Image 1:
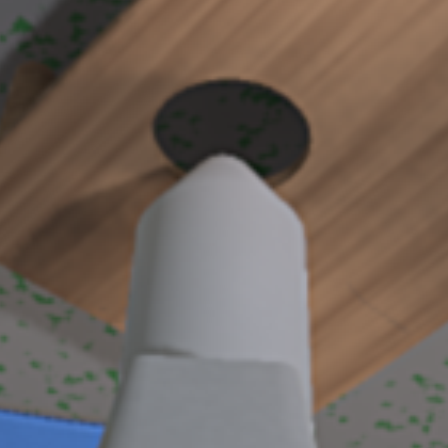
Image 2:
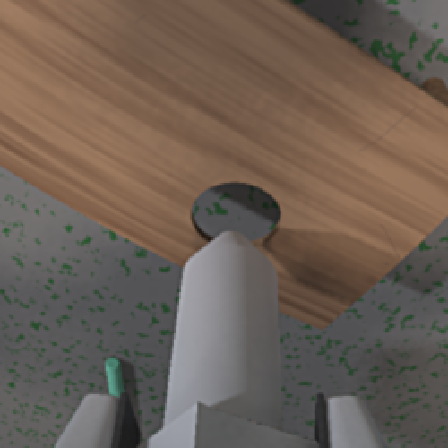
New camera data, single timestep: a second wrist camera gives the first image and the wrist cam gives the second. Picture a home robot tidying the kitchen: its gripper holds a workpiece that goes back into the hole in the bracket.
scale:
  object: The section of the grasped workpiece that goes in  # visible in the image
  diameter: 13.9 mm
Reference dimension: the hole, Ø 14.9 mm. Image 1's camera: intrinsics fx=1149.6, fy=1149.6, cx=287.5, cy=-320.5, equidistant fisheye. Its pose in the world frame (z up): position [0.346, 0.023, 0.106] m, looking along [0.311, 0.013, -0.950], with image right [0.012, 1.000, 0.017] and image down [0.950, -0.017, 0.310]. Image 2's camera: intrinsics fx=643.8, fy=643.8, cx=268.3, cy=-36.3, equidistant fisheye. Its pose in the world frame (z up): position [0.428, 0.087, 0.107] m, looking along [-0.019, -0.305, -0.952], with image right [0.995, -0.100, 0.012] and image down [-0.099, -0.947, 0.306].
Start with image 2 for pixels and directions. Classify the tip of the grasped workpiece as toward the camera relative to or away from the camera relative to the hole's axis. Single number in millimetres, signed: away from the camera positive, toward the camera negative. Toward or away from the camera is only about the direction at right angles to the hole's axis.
0.6

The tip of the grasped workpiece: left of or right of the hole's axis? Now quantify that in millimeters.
0.5 mm left
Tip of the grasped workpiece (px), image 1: (223, 175)
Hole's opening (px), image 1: (230, 140)
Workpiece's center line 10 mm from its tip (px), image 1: (219, 255)
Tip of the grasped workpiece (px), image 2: (231, 241)
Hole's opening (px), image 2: (236, 217)
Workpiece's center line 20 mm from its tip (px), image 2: (227, 338)
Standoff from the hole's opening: 5.4 mm
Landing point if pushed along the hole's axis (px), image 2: (233, 220)
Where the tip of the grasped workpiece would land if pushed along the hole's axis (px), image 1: (225, 136)
